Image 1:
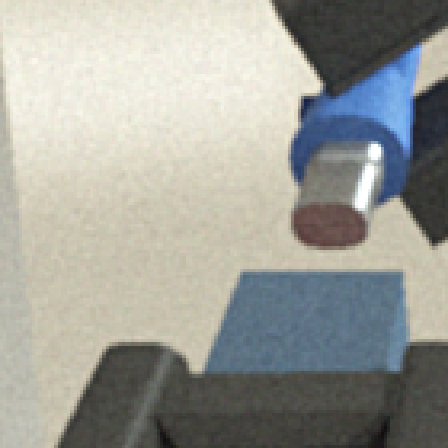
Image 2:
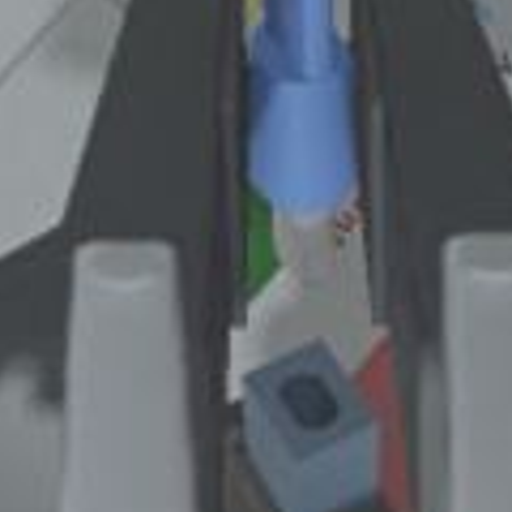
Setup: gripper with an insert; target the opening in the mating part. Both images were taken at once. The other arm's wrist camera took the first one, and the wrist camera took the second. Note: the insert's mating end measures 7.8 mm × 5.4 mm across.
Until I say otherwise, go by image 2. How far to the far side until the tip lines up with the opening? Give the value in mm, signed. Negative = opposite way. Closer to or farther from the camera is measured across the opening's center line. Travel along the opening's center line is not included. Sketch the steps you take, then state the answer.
Image 2: tip at (304, 256), opening at (308, 398)
Image 1: tip at (329, 226), opening at (329, 326)
Let g be the gap along the axis, d the offset away from image 2's camera, and s the offset to the right in image 2
s ≈ 0.0 mm
In image 2 it looks 15.2 mm out along the axis: 0.57 g + 0.82 d = 15.2
In image 1 it looks 9.7 mm out along the axis: 0.56 g - 0.6 d - 0.58 s = 9.7
Solving: g = 21.3 mm, d = 3.7 mm
=> -3.7

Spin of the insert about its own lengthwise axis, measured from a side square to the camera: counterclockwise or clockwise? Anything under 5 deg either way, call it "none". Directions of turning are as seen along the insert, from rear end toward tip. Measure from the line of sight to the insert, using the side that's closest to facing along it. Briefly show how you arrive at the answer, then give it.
Across its tip, its midline runs from (283, 265) to (325, 247)
Square to the camera, that would run from (280, 257) to (328, 256)
So it's rolled about 28° counterclockwise
=> Counterclockwise

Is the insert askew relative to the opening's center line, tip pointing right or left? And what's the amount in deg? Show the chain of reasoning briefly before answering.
Tip at (304, 256)
30 mm back along its center line: (298, 62)
If it were straight, that would be at (298, 62)
The difference has a component of 0.0 px right
At about 9.8 px/mm, that's 0.0 / 9.8 = 0.0 mm
Its rear end leans asin(0.0 / 30) = 0° that way
=> 0 deg

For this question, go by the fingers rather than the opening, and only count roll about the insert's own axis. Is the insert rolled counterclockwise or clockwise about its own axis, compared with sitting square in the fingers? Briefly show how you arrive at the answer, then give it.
Across its tip, its midline runs from (283, 265) to (325, 247)
Square in the fingers, that would run from (280, 257) to (328, 256)
So it's rolled about 28° counterclockwise
=> Counterclockwise

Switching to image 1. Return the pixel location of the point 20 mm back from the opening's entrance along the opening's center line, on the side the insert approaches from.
(358, 217)

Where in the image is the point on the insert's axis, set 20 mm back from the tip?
(354, 141)

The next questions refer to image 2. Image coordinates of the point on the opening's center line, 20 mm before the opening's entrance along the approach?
(305, 290)

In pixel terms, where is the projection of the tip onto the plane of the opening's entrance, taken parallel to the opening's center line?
(308, 372)

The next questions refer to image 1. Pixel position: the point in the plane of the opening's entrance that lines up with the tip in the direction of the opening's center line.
(294, 343)
